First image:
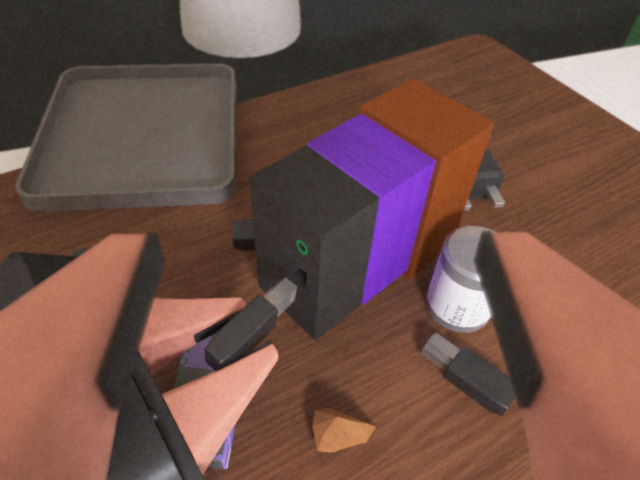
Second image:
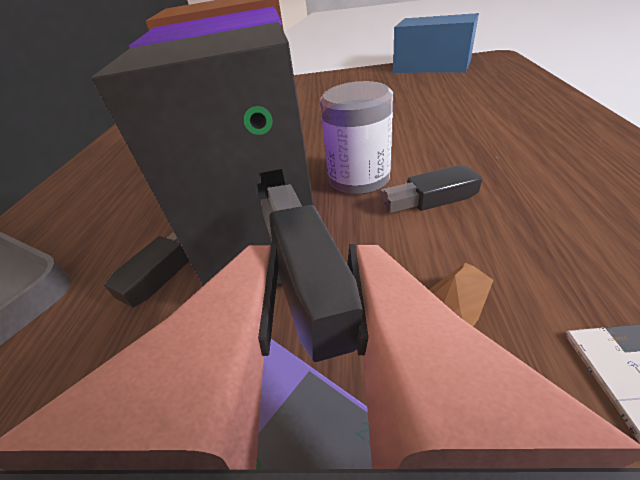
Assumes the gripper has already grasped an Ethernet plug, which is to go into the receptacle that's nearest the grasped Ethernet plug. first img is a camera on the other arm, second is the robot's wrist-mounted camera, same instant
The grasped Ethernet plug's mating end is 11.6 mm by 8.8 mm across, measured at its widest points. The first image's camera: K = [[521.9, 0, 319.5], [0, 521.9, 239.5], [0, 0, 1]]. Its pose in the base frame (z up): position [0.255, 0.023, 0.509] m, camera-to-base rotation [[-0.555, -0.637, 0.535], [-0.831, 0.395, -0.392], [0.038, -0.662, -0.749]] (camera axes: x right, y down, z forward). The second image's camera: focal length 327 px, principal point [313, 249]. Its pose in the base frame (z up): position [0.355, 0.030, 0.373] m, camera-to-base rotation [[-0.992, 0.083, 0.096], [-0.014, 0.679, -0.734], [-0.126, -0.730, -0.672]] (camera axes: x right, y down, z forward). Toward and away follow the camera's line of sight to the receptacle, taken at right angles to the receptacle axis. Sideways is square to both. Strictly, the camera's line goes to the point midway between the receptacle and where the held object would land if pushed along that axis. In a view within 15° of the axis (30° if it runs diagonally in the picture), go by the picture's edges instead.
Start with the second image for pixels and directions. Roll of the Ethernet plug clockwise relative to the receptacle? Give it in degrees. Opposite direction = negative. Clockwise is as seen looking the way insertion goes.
7

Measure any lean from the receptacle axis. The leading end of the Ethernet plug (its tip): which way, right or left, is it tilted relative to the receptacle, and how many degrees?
Left, 9°

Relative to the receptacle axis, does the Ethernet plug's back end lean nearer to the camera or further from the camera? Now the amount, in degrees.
1° nearer

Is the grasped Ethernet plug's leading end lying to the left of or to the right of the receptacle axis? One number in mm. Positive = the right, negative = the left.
1

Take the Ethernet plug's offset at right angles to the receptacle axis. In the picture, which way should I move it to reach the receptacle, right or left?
left

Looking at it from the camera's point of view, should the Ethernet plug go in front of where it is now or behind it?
front

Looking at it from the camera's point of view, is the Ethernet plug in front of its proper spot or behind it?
behind
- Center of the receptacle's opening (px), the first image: [301, 277]
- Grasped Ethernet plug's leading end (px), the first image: [290, 288]
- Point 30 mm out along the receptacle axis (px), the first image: [248, 314]
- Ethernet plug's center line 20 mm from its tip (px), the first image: [259, 318]
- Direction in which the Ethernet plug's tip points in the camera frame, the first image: [0.62, -0.57, 0.54]
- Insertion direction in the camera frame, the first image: [0.73, -0.49, 0.47]
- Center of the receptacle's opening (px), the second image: [274, 188]
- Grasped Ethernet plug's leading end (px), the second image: [280, 203]
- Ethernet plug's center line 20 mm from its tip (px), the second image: [298, 246]
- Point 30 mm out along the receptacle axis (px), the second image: [281, 254]
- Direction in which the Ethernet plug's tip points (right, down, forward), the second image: [-0.29, -0.62, 0.73]
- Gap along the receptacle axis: 7 mm
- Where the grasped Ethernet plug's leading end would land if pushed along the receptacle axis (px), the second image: [278, 189]
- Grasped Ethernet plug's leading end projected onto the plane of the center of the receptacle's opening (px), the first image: [303, 279]
